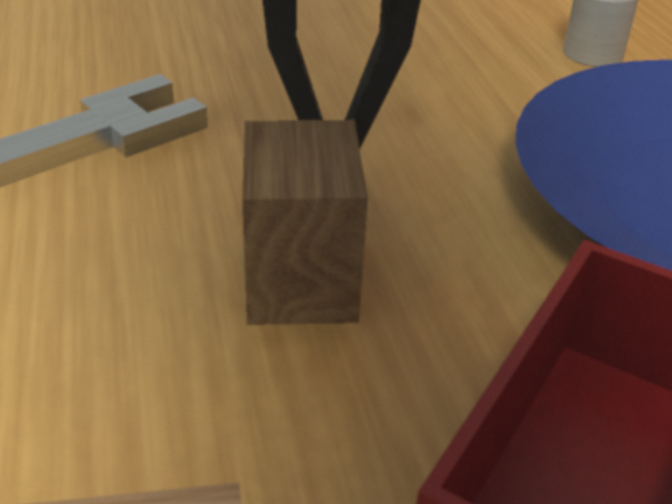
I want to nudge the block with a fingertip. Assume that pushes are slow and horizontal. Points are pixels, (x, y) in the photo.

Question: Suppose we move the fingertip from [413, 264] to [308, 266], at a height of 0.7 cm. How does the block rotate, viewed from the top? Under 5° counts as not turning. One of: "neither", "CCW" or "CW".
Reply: neither
